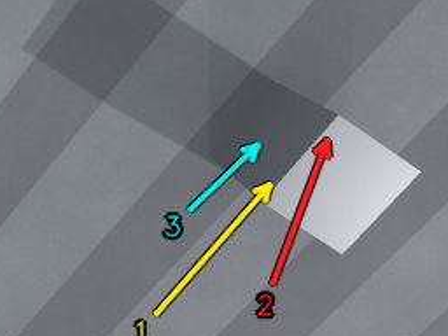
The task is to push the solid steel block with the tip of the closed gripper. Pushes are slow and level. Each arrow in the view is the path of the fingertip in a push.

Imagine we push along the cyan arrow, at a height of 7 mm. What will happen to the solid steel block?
It slides, and turns clockwise by about 40° (seen from above).
